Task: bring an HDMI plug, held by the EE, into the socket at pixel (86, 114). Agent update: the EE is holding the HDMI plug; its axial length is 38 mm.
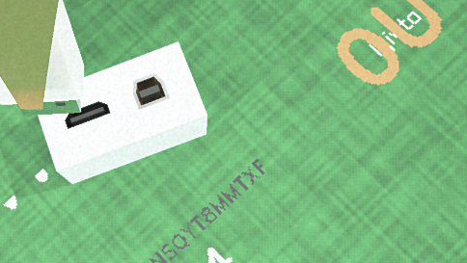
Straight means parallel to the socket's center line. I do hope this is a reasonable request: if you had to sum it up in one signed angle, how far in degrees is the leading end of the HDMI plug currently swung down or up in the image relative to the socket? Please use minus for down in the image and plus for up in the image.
-15.0°
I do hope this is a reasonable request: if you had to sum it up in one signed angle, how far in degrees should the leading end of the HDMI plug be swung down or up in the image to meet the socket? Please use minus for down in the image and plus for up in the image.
+15.0°
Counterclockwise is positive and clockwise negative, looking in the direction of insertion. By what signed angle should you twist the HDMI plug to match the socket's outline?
+17.7°
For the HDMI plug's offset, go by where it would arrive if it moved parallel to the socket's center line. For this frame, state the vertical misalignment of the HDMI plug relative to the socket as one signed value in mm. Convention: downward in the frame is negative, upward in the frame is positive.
-11.8 mm
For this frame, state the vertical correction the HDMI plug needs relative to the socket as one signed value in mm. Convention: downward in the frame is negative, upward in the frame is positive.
+11.8 mm
